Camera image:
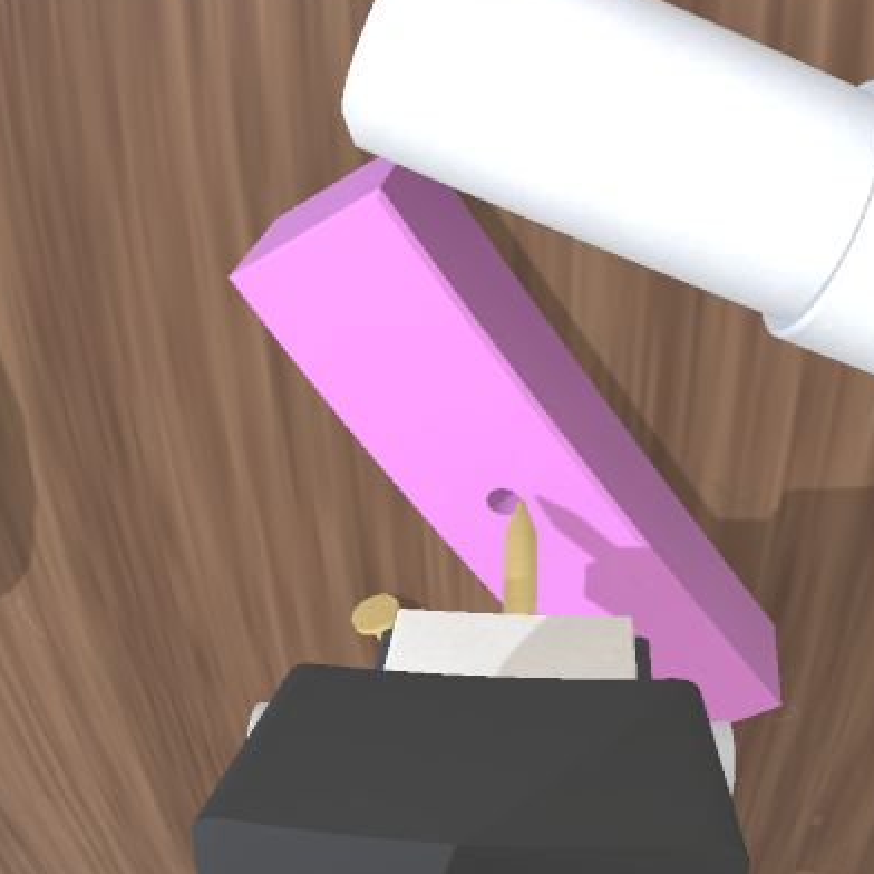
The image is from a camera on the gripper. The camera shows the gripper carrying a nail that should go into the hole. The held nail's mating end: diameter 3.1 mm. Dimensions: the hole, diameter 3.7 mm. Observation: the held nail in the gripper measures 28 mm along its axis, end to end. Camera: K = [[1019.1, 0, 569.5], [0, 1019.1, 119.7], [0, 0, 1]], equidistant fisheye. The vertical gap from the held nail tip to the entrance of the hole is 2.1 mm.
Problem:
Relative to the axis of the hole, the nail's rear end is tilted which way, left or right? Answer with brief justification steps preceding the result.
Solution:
Tip at (521, 499)
10 mm back along its center line: (520, 575)
If it were straight, that would be at (508, 566)
The difference has a component of 13.4 px right
At about 10.61 px/mm, that's 13.4 / 10.61 = 1.3 mm
Its rear end leans asin(1.3 / 10) = 7° that way, so its tip points left
=> Right
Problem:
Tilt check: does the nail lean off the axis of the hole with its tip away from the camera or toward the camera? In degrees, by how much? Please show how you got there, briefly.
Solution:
Tip at (521, 499)
10 mm back along its center line: (520, 575)
If it were straight, that would be at (508, 566)
The difference has a component of 7.5 px away from the camera
At about 7.25 px/mm, that's 7.5 / 7.25 = 1.0 mm
Its rear end leans asin(1.0 / 10) = 6° that way, so its tip points toward the camera
=> Toward, 6°
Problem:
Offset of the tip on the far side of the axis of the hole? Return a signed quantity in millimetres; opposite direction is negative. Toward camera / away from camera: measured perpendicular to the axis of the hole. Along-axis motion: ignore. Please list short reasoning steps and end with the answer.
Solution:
Tip at (521, 499), hole at (504, 501)
Gap along the axis ≈ 2.1 mm
Pushed straight in, it lands at (524, 487)
Its miss has a component of 18.7 px toward the camera
Scale that way ≈ 7.09 px/mm
Offset = 18.7 / 7.09 = 2.6 mm
=> -2.6
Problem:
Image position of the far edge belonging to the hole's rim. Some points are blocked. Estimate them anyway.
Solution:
(501, 514)
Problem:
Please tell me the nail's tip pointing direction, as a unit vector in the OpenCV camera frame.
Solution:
[-0.02, -0.44, 0.90]
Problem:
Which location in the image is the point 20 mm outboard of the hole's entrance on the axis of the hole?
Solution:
(473, 640)
